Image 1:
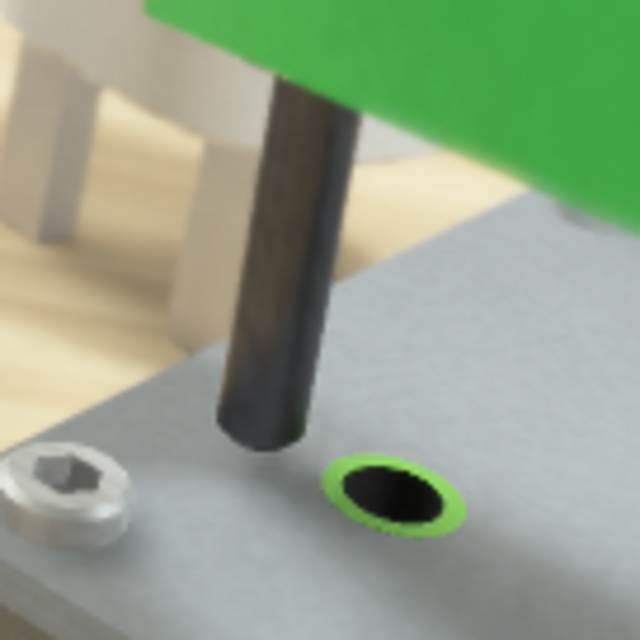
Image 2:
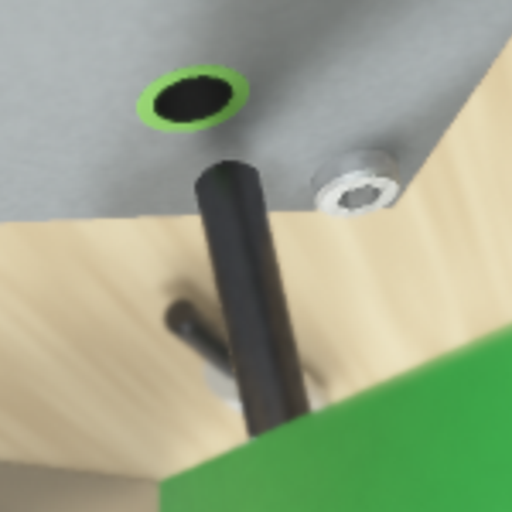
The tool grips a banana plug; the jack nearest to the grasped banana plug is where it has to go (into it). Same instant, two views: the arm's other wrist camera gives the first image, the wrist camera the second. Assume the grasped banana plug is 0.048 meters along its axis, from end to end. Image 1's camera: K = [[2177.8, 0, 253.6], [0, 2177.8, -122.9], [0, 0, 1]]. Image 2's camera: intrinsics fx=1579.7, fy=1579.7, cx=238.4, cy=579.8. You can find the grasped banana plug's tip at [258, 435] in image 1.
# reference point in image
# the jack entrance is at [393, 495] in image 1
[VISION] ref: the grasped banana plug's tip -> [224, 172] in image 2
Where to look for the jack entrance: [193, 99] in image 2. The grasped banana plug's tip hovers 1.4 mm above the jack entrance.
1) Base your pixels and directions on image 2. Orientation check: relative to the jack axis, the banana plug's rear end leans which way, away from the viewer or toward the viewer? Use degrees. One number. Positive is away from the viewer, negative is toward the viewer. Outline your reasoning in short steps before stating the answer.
If it were straight, the banana plug would be seen about 61° from end-on
It's seen about 63° from end-on
Its rear end leans 63 - 61 = 2° away from the viewer, so its tip points toward the viewer
Final answer: 2

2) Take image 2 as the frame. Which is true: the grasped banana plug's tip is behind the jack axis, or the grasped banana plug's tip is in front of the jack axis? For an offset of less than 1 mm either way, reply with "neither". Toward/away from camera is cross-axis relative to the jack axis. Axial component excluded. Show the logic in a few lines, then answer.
Image 2: tip at [224, 172], jack at [193, 99]
Image 1: tip at [258, 435], jack at [393, 495]
Let g be the gap along the axis, d the offset away from image 2's camera, and s the offset to the right in image 2
s ≈ 0.9 mm
In image 2 it looks 4.5 mm out along the axis: 0.85 g + 0.53 d = 4.5
In image 1 it looks -6.3 mm across the axis (right is positive): -1.0 d - 0.05 s = -6.3
Solving: g = 1.4 mm, d = 6.3 mm
Final answer: behind
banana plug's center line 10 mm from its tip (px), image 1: [295, 227]
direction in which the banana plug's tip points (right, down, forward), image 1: [-0.16, 0.96, 0.25]
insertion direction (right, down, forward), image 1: [-0.19, 0.95, 0.26]
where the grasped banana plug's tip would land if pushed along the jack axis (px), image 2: [220, 151]
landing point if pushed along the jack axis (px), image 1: [252, 463]
